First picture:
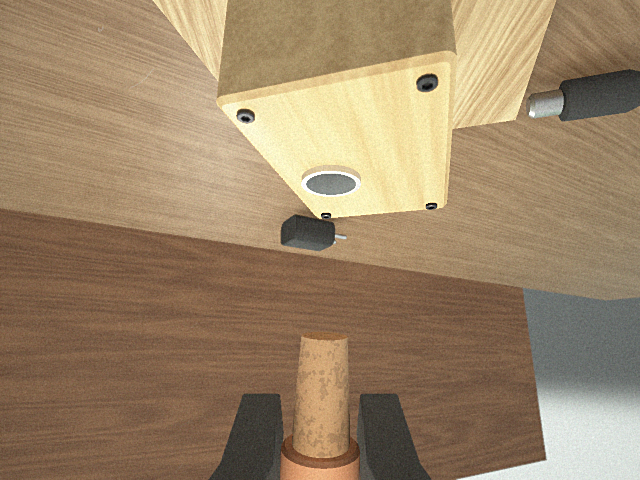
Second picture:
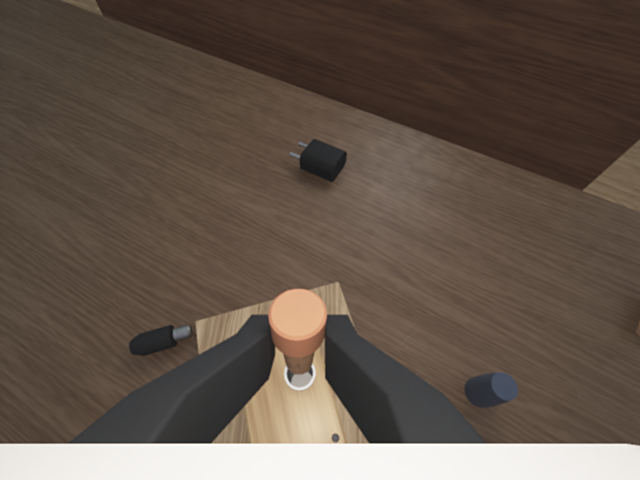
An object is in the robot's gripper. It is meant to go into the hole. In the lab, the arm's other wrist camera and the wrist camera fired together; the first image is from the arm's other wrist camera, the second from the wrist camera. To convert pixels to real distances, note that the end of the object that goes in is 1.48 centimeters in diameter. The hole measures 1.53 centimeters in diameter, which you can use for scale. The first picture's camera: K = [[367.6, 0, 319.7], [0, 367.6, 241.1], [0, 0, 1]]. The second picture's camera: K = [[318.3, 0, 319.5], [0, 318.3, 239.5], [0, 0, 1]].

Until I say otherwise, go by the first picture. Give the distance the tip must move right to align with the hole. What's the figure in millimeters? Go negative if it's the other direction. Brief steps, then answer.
Tip at [324, 335], hole at [331, 184]
Gap along the axis ≈ 44.7 mm
Pushed straight in, it lands at [326, 182]
Its miss has a component of 4.8 px left
Scale that way ≈ 3.3 px/mm
Offset = 4.8 / 3.3 = 1.5 mm
Answer: 1.5
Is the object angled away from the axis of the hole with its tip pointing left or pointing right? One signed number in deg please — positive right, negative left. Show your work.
Tip at [324, 335]
30 mm back along its center line: [320, 452]
If it were straight, that would be at [322, 462]
The difference has a component of 2.8 px left
At about 3.96 px/mm, that's 2.8 / 3.96 = 0.7 mm
Its back end leans asin(0.7 / 30) = 1° that way, so its tip points right
Answer: 1
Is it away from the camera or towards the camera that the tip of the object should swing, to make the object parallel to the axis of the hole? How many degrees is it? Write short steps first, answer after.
If it were straight, the object would be seen about 88° from end-on
It's seen about 100° from end-on
Its back end leans 100 - 88 = 12° away from the camera, so its tip points towards the camera
Answer: Away, 12°
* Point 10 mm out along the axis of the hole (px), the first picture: [330, 215]
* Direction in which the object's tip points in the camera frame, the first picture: [0.04, -1.00, 0.07]
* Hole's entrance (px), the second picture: [299, 373]
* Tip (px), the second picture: [299, 361]
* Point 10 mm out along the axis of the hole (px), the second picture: [299, 370]
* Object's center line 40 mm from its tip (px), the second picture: [297, 316]
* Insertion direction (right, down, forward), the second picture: [-0.02, 0.51, 0.86]
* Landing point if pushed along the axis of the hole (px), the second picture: [302, 375]
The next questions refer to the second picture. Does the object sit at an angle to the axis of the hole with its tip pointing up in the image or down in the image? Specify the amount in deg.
Down, 12°
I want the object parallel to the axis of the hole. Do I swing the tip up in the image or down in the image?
Up
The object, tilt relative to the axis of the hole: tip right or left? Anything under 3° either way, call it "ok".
ok
